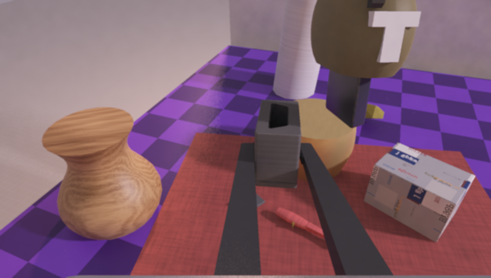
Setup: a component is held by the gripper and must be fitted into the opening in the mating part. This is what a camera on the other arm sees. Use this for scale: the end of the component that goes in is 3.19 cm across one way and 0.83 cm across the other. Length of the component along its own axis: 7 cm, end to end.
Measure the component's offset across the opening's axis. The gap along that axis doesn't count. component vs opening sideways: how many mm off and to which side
31.7 mm, right
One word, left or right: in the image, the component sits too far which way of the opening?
right
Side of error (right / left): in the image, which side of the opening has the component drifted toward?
Right
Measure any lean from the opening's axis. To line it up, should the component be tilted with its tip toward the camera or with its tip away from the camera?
Tilt it 3.9° with its tip away from the camera.
